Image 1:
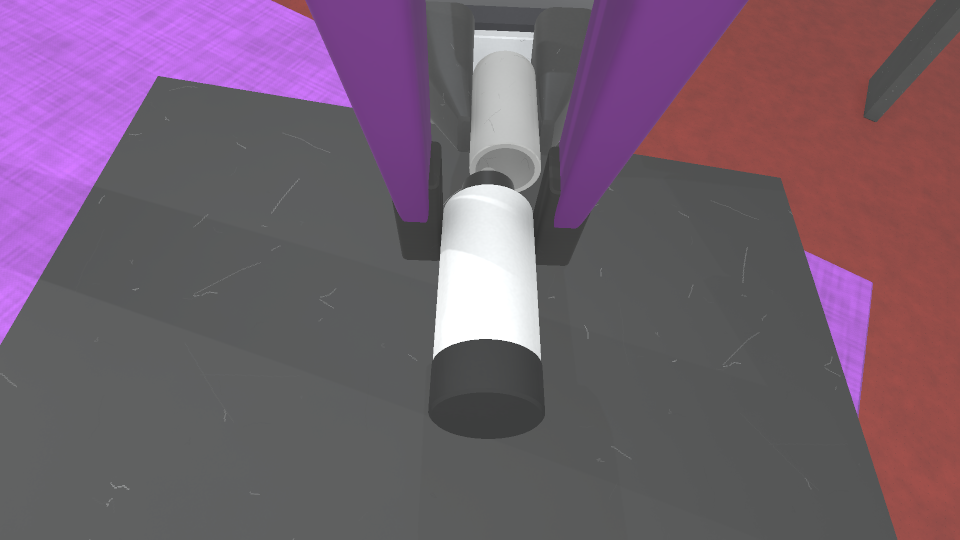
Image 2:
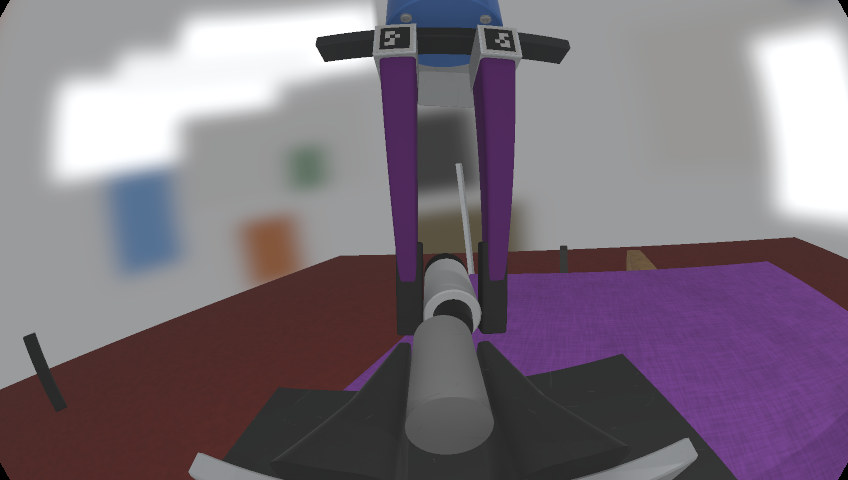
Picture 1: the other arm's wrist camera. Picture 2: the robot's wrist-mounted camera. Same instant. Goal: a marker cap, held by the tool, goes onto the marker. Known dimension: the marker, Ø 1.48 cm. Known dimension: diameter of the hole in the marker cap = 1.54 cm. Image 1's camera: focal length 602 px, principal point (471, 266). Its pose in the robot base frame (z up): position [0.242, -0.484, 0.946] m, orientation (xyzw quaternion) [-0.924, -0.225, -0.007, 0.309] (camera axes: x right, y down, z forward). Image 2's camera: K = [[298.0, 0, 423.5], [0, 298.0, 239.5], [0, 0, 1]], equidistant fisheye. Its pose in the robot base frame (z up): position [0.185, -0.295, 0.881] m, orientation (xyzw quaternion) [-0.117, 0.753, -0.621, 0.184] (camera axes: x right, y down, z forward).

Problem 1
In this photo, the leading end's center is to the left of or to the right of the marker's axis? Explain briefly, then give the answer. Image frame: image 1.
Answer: Leading end at (505, 170), marker at (488, 173)
Gap along the axis ≈ 1.8 mm
Pushed straight on, it lands at (505, 175)
Its miss has a component of 17.0 px to the right
Scale that way ≈ 3.87 px/mm
Offset = 17.0 / 3.87 = 4.4 mm
Answer: right
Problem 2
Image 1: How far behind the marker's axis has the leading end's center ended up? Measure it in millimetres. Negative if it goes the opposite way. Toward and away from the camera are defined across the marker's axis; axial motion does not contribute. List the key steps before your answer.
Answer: Image 1: leading end at (505, 170), marker at (488, 173)
Image 2: leading end at (442, 340), marker at (455, 337)
Let g be the gap along the axis, d the offset away from image 1's camera, and s the offset to the right in image 1
s ≈ 4.4 mm
In image 1 it looks 0.9 mm out along the axis: 0.68 g - 0.73 d + 0.01 s = 0.9
In image 2 it looks 0.5 mm out along the axis: 0.52 g + 0.83 d - 0.2 s = 0.5
Solving: g = 1.8 mm, d = 0.5 mm
Answer: +0.5
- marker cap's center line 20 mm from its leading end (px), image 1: (504, 119)
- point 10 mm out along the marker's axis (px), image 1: (488, 148)
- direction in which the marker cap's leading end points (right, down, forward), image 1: [-0.02, 0.80, -0.59]
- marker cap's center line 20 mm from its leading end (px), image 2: (445, 377)
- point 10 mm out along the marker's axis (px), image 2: (458, 353)
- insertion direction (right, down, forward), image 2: [0.01, -0.21, 0.98]
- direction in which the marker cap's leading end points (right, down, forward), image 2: [0.02, -0.18, 0.98]
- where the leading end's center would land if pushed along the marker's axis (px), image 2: (442, 337)
